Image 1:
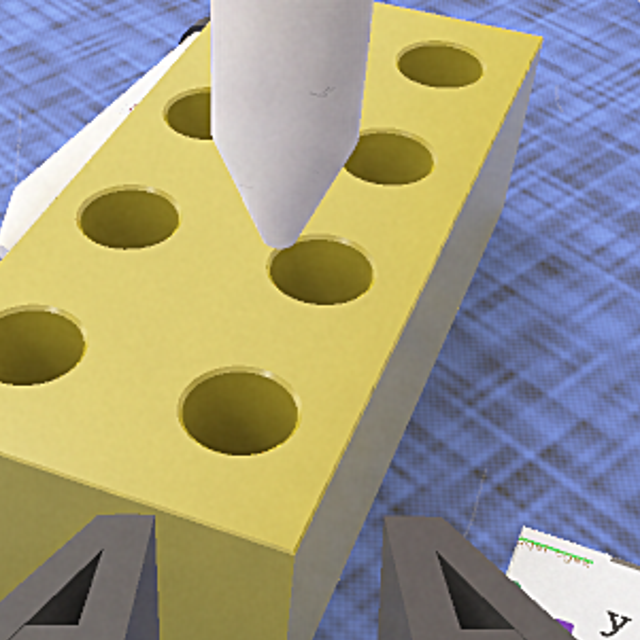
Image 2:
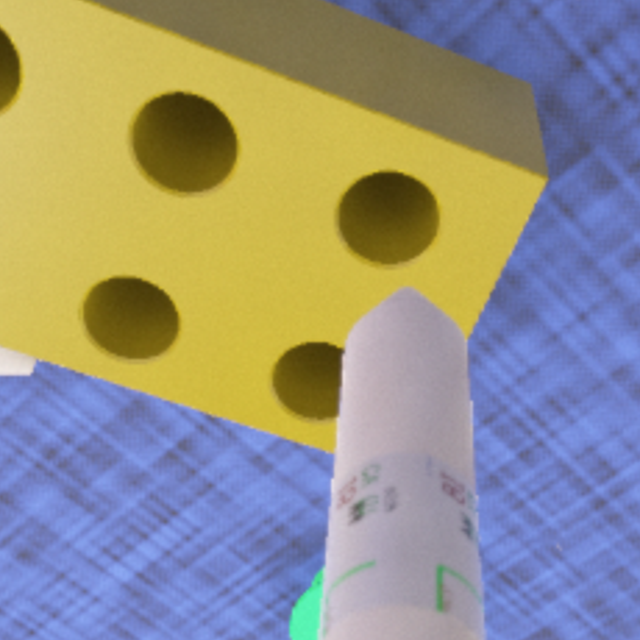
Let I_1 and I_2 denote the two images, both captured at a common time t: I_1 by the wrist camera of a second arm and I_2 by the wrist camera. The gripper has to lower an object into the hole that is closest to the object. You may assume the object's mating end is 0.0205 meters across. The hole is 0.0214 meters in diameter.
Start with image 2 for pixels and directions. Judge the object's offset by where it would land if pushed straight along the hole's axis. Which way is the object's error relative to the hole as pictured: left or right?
Right
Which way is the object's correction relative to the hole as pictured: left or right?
Left
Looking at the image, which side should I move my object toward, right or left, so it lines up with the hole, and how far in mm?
Left, 4.1 mm
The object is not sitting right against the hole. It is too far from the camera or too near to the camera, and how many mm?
Too near to the camera, by 5.4 mm.
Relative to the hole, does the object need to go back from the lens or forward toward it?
Back from the lens, 5.4 mm.
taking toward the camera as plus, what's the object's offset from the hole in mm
+5.4 mm
